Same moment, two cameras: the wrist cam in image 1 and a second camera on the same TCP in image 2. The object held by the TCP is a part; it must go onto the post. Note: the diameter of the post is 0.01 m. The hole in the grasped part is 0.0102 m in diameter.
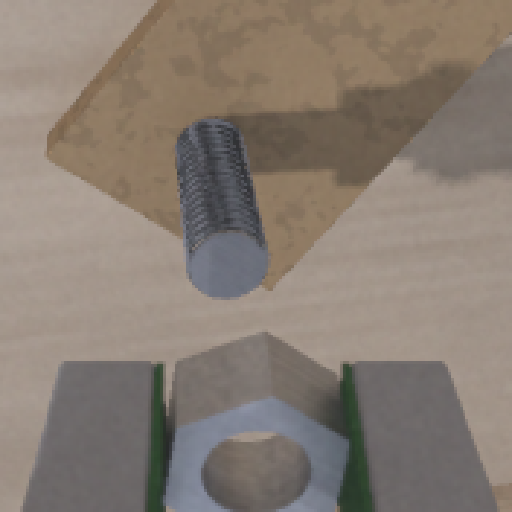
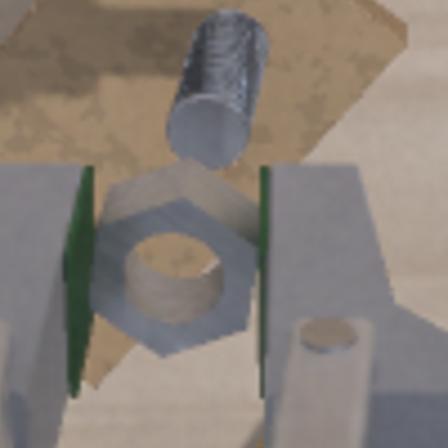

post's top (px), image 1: (228,267)
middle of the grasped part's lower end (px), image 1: (250,402)
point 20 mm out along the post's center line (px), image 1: (248,396)
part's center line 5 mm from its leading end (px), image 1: (253,443)
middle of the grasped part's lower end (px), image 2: (181,235)
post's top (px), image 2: (206,134)
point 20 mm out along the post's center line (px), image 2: (182,222)
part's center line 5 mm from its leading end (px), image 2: (176,260)
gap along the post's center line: 21.4 mm
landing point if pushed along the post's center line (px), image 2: (206,139)
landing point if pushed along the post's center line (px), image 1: (228,262)

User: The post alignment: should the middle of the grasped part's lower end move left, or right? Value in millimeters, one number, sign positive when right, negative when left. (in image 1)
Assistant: -0.1
